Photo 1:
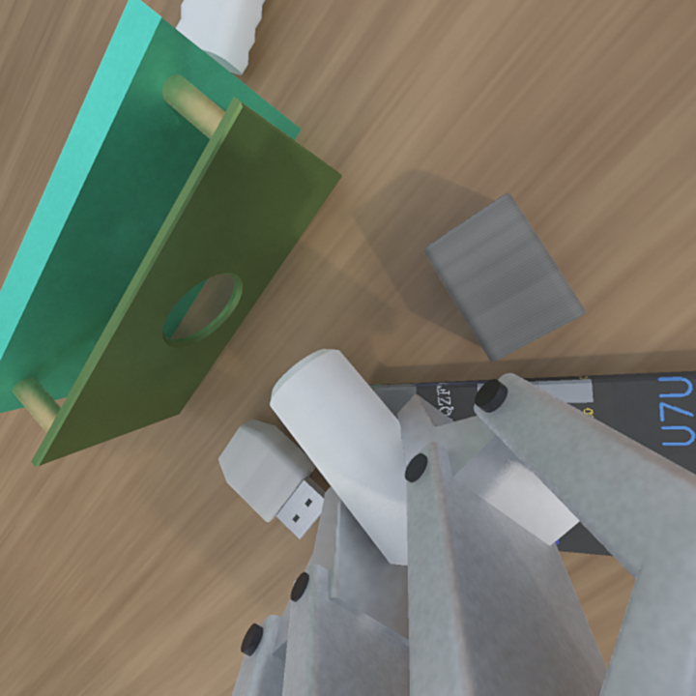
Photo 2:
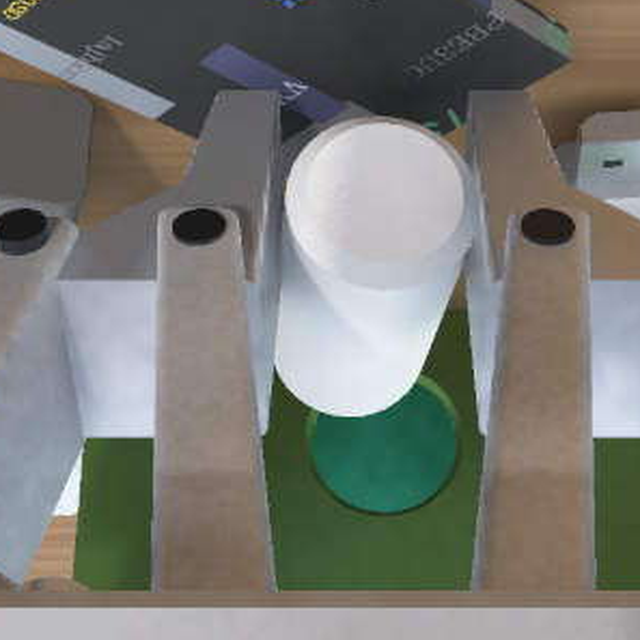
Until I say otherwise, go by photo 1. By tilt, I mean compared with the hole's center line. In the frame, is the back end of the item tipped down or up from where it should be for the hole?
down
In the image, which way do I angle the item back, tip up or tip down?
Tip down
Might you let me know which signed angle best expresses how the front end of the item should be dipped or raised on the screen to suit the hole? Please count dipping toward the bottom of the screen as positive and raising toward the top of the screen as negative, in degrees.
+7°
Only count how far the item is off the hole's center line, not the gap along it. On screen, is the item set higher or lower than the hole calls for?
higher
